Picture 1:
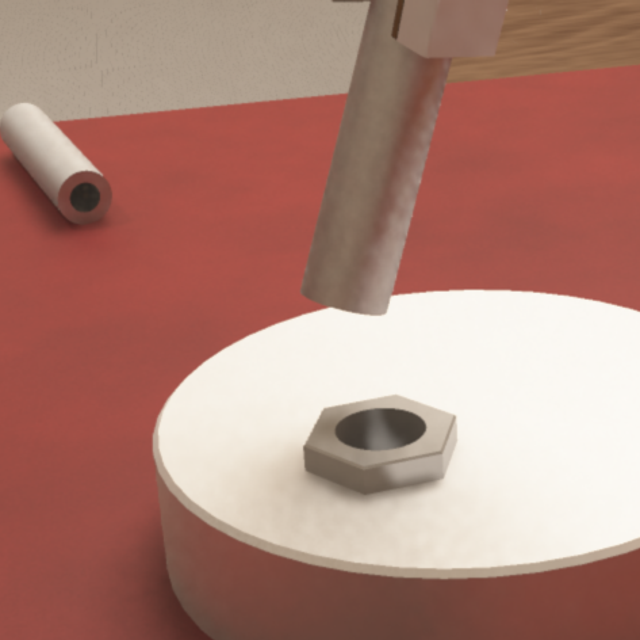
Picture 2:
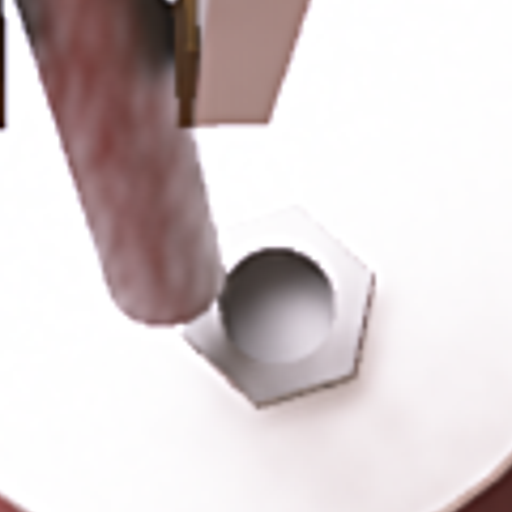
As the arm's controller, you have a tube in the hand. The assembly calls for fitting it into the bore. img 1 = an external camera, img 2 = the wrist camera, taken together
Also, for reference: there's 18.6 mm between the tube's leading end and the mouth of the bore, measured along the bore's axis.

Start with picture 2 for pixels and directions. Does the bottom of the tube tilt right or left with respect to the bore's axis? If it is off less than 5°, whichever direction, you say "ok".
ok
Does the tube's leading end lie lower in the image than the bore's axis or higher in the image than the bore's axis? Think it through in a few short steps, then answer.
Bottom at (164, 273), bore at (276, 303)
Gap along the axis ≈ 18.6 mm
Pushed straight in, it lands at (180, 293)
Its miss has a component of 12.4 px up in the image
Scale that way ≈ 7.53 px/mm
Offset = 12.4 / 7.53 = 1.6 mm
Answer: Higher
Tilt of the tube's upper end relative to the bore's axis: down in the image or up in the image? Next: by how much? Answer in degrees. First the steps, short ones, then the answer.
Bottom at (164, 273)
50 mm back along its center line: (101, 36)
If it were straight, that would be at (105, 200)
The difference has a component of 172.0 px up in the image
At about 9.73 px/mm, that's 172.0 / 9.73 = 17.7 mm
Its upper end leans asin(17.7 / 50) = 21° that way, so its bottom points down in the image
Answer: 21° up
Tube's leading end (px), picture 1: (343, 301)
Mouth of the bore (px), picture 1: (380, 428)
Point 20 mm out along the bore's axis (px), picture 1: (374, 320)
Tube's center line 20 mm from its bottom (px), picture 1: (371, 188)
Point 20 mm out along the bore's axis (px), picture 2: (267, 283)
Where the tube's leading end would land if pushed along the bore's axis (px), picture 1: (349, 399)
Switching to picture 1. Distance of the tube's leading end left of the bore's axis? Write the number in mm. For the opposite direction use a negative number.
5.0
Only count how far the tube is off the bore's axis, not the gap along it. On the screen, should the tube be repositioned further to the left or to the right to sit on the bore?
It should be repositioned further to the right.
